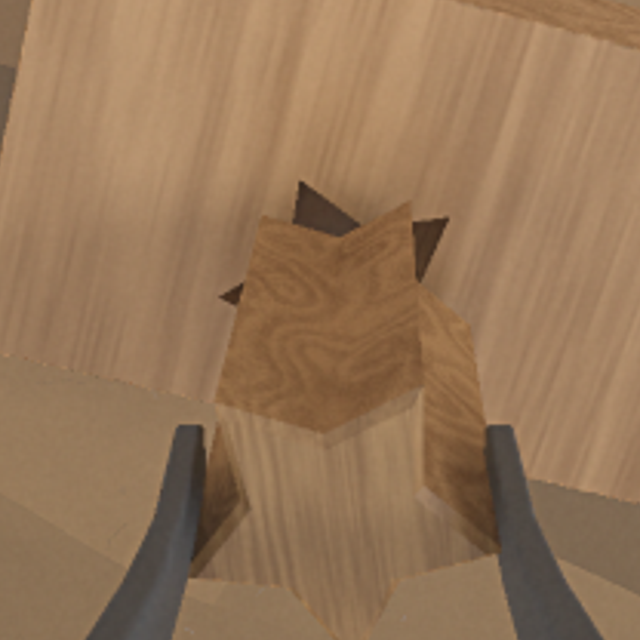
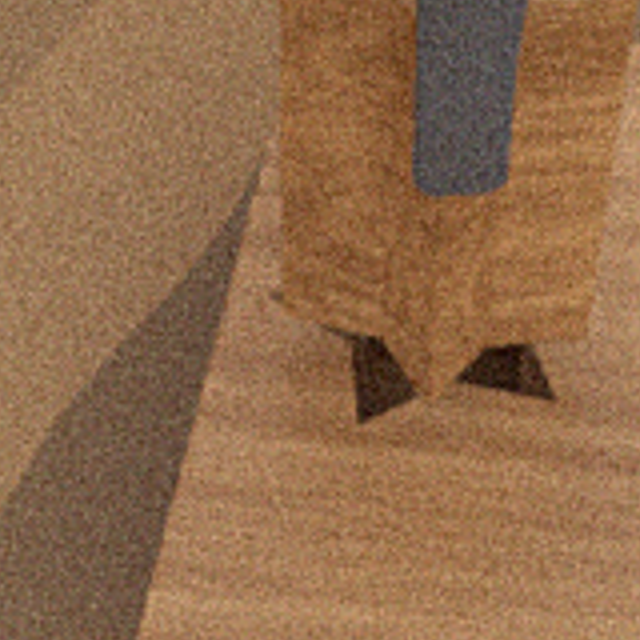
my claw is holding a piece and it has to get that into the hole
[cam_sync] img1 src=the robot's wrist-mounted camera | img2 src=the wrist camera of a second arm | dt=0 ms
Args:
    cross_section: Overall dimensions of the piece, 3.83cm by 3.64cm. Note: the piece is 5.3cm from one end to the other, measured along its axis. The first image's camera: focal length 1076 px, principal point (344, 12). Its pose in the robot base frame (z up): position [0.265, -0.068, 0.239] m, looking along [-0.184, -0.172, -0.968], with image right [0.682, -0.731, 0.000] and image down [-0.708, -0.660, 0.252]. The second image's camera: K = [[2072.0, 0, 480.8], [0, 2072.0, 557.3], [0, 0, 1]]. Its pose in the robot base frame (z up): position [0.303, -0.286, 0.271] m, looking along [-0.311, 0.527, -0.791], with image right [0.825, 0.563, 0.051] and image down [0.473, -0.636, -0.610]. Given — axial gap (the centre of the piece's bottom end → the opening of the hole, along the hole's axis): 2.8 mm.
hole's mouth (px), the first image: (347, 291)
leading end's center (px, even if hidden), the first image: (348, 297)
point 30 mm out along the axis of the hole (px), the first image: (347, 401)
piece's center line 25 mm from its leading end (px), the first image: (343, 385)
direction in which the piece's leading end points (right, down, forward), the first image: [0.03, -0.23, 0.97]
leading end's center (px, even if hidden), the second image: (437, 299)
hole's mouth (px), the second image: (432, 314)
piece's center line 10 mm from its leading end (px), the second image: (441, 240)
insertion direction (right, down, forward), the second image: [-0.05, 0.61, 0.79]
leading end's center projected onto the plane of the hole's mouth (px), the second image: (436, 314)
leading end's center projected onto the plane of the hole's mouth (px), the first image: (347, 288)
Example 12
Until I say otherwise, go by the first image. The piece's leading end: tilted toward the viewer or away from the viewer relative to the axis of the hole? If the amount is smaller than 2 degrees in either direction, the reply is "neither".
neither
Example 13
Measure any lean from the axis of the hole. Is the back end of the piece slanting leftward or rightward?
It slants leftward.
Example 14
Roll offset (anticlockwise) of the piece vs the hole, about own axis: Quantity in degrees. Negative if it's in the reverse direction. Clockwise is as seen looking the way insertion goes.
22
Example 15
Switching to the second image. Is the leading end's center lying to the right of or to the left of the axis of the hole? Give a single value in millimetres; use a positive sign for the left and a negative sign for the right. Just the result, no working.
-0.5
